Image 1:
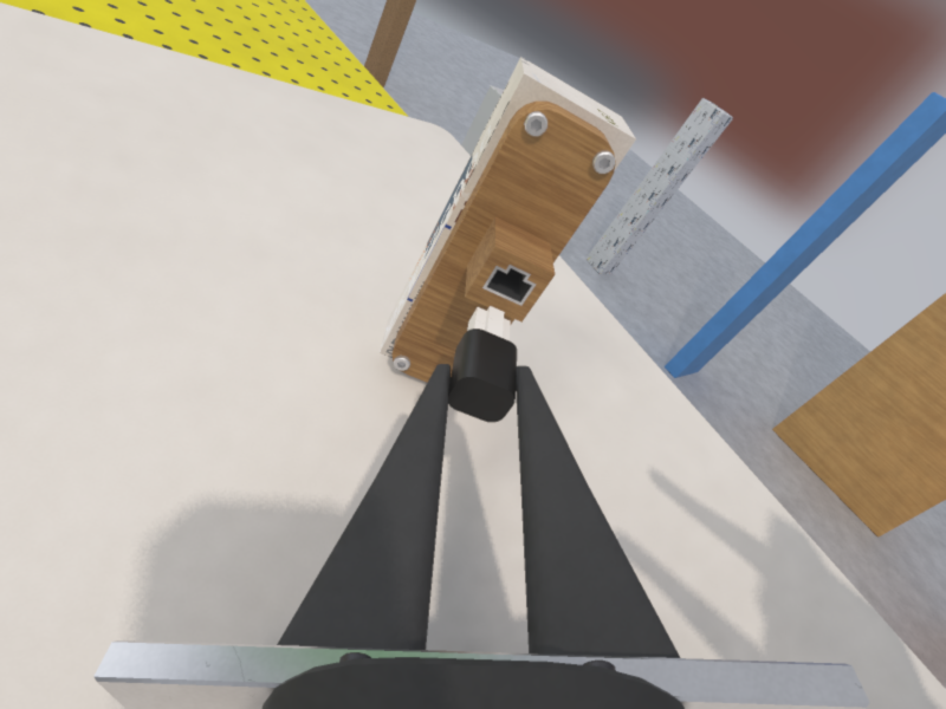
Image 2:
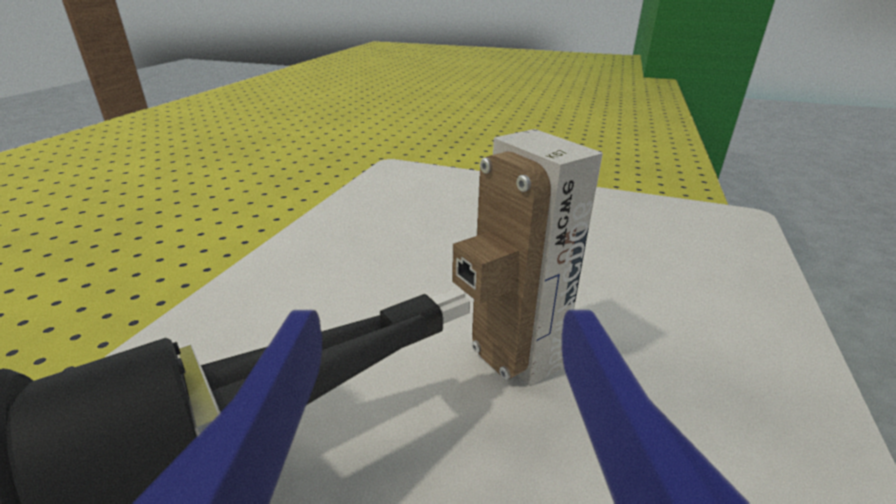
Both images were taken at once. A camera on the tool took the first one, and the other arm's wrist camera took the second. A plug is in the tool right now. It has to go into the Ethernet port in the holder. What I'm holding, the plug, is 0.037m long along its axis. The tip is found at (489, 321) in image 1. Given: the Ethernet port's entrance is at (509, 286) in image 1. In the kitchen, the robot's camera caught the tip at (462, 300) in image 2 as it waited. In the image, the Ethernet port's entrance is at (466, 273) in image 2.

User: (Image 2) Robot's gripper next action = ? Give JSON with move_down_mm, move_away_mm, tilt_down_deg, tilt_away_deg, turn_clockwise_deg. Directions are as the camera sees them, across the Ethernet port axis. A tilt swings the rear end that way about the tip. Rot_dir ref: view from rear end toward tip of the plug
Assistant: {"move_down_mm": -10.5, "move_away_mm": -8.6, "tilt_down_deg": 0, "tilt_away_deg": -3, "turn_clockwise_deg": 2}
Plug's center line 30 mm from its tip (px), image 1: (482, 384)
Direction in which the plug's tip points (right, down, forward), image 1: [0.09, -0.63, 0.77]
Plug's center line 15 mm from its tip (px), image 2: (433, 312)
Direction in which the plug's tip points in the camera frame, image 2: [0.85, -0.29, 0.43]
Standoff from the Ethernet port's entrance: 1.5 mm
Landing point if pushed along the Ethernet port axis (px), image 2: (465, 299)
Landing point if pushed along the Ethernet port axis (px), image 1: (489, 318)
